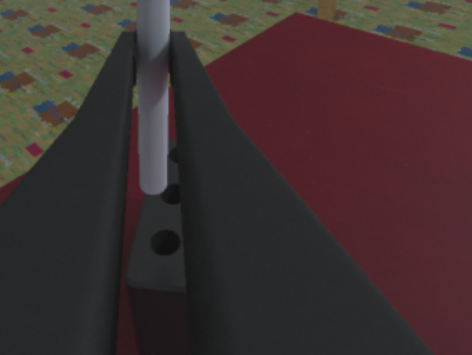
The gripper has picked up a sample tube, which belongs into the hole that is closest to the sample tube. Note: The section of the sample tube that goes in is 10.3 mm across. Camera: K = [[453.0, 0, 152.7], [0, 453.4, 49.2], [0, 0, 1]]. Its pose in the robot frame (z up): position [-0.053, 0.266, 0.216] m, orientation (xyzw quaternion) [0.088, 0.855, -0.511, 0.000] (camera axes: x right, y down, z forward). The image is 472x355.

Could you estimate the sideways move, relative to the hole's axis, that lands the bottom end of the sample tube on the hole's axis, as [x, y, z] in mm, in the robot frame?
[-1.9, 3.1, 0.0]
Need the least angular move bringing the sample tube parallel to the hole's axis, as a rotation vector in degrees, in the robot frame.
[-2, 6, 0]
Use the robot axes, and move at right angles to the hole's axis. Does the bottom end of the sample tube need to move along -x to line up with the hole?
yes
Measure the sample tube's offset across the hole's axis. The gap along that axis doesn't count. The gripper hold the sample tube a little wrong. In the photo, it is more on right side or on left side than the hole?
Left side
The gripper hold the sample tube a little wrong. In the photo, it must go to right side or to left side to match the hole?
Right side
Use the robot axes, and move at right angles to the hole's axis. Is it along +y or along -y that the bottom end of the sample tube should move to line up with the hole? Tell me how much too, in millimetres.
3 mm +y
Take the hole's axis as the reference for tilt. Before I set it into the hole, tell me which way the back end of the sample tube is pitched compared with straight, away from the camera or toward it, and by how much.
Away from the camera by 2°
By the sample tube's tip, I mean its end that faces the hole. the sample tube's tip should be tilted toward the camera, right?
no
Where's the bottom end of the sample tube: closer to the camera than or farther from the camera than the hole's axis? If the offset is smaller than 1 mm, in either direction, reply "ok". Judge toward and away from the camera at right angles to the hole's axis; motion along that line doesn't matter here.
farther
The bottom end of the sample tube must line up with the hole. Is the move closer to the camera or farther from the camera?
closer
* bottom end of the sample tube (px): (153, 185)
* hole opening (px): (165, 242)
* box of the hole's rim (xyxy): [150, 229, 180, 255]
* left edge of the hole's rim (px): (150, 244)
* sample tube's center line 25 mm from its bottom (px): (153, 131)
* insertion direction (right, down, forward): [0.09, 0.87, 0.48]
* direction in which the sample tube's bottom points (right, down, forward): [0.00, 0.90, 0.44]
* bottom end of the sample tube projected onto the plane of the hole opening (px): (159, 236)
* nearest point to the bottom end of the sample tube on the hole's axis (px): (159, 191)
